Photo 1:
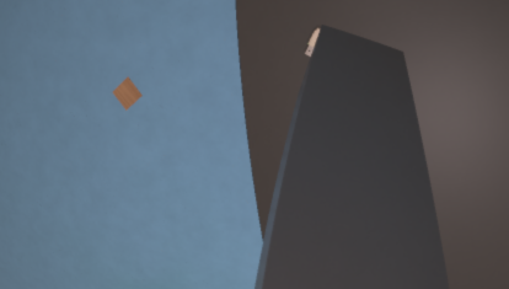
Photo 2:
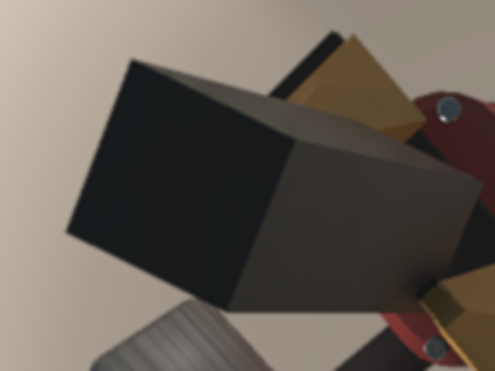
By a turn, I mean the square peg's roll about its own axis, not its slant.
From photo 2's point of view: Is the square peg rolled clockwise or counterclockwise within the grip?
Counterclockwise
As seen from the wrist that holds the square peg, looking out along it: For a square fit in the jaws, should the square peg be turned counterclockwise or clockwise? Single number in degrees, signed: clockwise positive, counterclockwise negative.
-23
